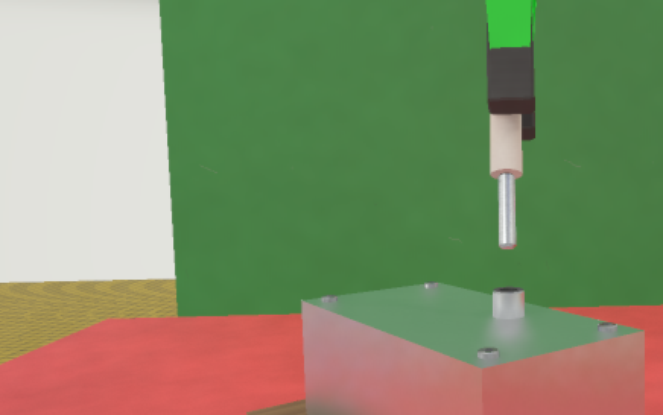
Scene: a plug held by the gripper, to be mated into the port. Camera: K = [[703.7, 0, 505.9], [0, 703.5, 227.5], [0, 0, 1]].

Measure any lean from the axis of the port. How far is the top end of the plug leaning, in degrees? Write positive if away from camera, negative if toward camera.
+21°
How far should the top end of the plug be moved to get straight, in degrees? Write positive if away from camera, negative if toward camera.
-21°
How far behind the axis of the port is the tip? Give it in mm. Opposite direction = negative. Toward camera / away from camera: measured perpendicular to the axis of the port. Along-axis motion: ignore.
-0.1
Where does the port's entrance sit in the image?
(508, 289)
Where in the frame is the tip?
(507, 248)
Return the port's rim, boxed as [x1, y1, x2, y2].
[499, 288, 517, 291]
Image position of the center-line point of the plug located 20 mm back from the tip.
(506, 166)
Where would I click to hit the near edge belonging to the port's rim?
(508, 291)
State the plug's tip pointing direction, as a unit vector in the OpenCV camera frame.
[0.01, 0.96, -0.27]
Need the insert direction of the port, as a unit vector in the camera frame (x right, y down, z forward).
[0.01, 1.00, 0.09]
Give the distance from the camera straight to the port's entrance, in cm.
16.4 cm
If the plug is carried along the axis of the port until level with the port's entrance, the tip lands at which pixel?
(508, 289)
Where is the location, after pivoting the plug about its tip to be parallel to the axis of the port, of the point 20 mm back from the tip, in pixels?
(506, 160)
